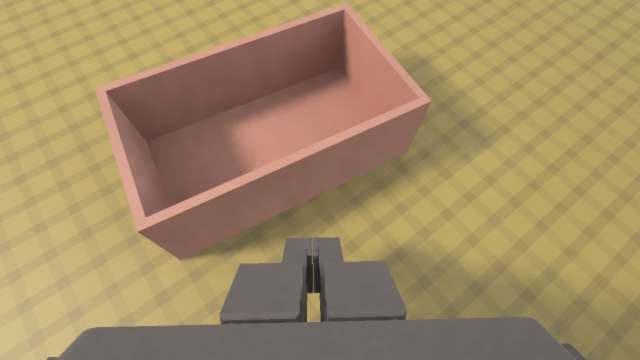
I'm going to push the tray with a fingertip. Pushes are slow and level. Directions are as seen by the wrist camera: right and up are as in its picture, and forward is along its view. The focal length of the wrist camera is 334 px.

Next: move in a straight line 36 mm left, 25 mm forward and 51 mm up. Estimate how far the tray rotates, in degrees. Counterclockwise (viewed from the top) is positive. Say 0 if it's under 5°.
-25
